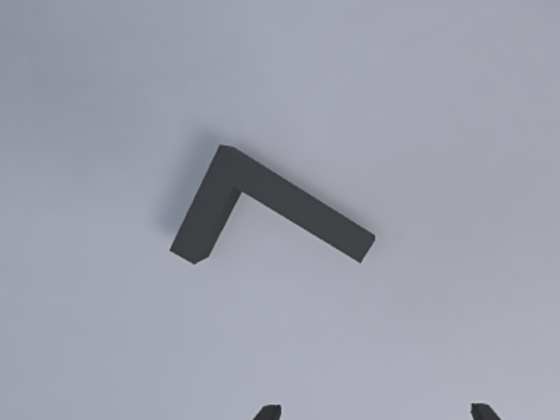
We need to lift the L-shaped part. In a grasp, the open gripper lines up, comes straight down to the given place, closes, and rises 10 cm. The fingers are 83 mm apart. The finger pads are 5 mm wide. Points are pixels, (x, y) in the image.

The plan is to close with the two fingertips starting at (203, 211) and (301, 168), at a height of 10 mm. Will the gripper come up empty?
Yes
